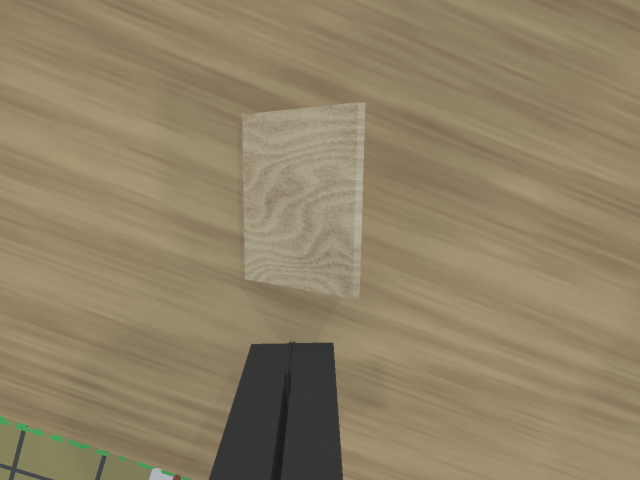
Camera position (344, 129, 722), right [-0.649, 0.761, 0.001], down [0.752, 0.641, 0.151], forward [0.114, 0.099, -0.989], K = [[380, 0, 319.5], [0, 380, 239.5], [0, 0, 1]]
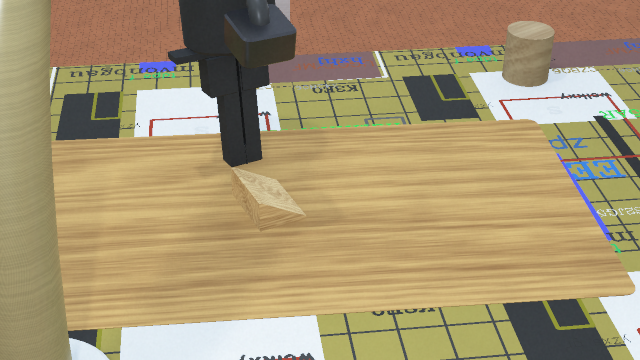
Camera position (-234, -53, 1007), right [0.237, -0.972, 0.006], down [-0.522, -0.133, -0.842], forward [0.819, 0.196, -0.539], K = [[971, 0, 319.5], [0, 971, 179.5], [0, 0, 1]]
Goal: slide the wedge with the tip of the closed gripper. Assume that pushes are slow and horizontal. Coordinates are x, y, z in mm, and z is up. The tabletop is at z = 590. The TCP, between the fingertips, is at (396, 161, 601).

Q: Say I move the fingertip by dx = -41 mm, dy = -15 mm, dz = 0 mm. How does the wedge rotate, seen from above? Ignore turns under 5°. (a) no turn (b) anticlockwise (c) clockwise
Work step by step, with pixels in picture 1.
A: The push goes from (293, 362) to (340, 243).
In picture 1, it goes mostly up.
The center of mass is at (313, 201).
The push's line passes right of the center of mass.
Pushing up, right of the center of mass, turns it counterclockwise.
Answer: b

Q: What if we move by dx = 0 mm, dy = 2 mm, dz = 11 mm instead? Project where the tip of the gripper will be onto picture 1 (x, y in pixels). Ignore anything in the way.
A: (295, 384)
